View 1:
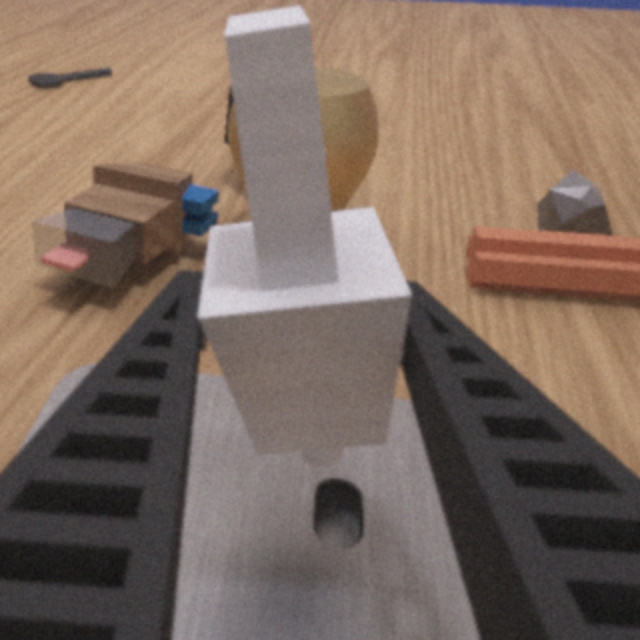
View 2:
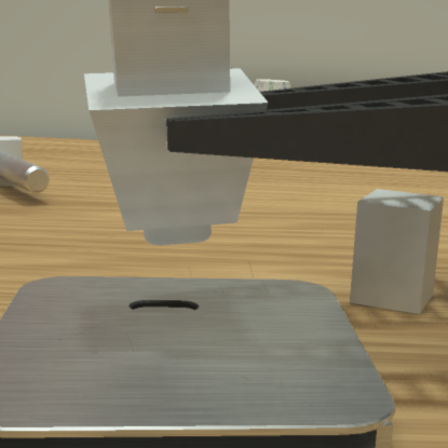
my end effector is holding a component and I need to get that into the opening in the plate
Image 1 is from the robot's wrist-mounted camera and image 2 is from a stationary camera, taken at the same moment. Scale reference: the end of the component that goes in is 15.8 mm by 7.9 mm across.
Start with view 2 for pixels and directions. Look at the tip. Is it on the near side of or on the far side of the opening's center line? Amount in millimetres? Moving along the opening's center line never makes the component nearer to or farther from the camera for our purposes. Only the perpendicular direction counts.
4.6 mm to the near side
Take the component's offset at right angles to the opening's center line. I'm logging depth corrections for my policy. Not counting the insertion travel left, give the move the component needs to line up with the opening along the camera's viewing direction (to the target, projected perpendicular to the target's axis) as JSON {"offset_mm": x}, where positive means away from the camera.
{"offset_mm": 4.6}
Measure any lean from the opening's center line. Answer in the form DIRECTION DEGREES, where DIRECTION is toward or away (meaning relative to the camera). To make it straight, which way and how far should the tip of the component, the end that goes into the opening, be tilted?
toward 10
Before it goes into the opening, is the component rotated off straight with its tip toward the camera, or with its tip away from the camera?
It's rotated with its tip away from the camera.
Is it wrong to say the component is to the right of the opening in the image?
No
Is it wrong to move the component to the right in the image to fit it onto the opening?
Yes
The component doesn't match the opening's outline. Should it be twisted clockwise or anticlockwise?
clockwise
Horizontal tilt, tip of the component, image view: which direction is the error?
Right
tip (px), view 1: (319, 439)
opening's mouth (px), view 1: (338, 510)
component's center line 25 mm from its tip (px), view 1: (303, 312)
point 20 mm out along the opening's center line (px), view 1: (347, 424)
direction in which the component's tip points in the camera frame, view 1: [0.16, 0.94, 0.29]
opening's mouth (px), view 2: (164, 306)
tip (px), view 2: (177, 237)
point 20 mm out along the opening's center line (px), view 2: (164, 226)
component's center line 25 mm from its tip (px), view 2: (173, 133)
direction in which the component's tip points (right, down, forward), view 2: [-0.02, 0.88, 0.47]
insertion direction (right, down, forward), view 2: [-0.05, 0.95, 0.30]
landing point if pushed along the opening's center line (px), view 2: (176, 312)
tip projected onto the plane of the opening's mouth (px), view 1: (312, 519)
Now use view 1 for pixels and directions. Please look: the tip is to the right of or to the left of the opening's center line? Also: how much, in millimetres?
4.5 mm left
